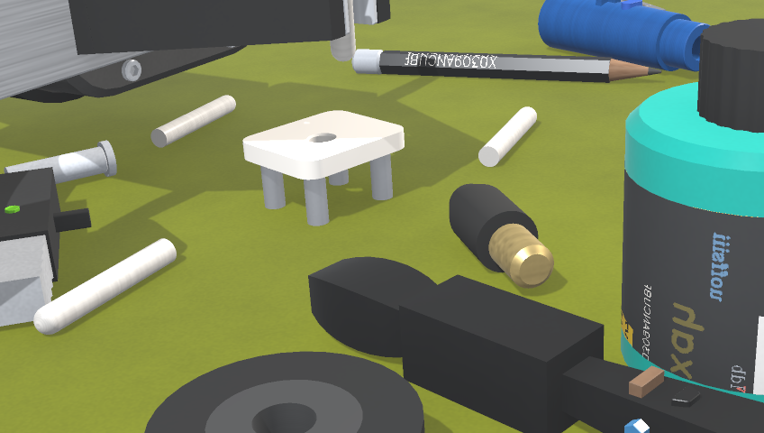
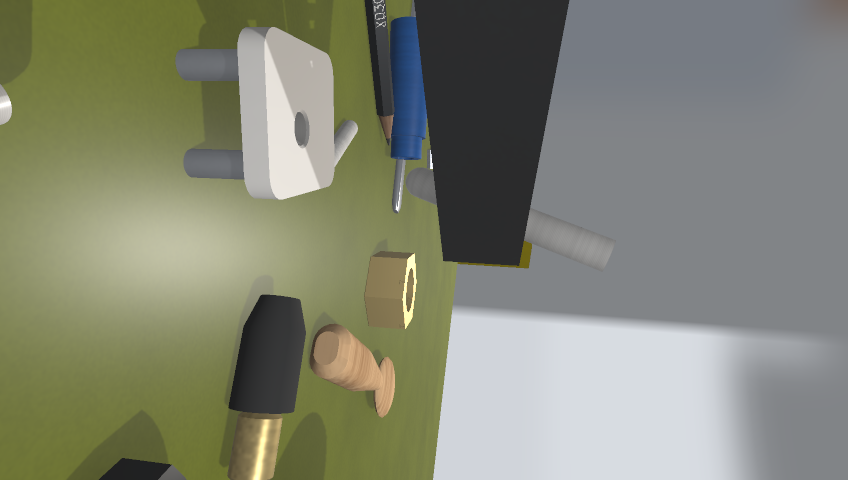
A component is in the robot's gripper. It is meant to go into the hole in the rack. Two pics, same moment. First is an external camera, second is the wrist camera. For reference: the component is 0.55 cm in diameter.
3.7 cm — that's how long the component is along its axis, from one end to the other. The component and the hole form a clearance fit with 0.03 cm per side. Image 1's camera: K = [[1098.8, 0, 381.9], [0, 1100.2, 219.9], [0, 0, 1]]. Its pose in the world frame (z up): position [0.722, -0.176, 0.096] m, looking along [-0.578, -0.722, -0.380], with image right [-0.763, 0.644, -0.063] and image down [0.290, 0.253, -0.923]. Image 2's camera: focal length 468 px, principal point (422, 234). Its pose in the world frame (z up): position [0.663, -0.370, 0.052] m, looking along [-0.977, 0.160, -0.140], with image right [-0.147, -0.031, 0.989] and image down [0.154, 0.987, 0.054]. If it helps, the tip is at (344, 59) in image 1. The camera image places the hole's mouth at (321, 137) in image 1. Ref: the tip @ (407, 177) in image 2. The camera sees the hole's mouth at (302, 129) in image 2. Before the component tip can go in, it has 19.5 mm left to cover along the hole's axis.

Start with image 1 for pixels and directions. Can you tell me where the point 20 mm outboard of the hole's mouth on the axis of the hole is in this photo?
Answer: (314, 53)
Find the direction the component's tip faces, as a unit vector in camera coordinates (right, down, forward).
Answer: [0.04, 0.72, 0.70]
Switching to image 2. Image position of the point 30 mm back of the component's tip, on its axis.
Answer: (565, 238)
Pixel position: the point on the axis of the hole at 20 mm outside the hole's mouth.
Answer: (409, 131)
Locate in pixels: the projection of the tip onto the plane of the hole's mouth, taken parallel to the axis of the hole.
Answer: (307, 173)
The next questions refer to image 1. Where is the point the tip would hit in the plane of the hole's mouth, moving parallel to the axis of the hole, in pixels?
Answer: (350, 142)
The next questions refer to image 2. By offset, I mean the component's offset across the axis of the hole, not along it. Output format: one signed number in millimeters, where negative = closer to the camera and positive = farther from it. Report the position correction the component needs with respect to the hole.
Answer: -2
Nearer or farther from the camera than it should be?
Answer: farther
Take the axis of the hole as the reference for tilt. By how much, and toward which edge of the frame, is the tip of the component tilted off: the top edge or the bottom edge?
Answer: 17° toward the top edge
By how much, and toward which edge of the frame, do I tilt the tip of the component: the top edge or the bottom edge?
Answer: 17° toward the bottom edge
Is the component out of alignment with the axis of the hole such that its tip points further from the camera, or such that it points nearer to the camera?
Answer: Further
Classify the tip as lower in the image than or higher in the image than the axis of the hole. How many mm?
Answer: Lower, 8 mm
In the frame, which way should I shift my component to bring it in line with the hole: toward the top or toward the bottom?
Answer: top
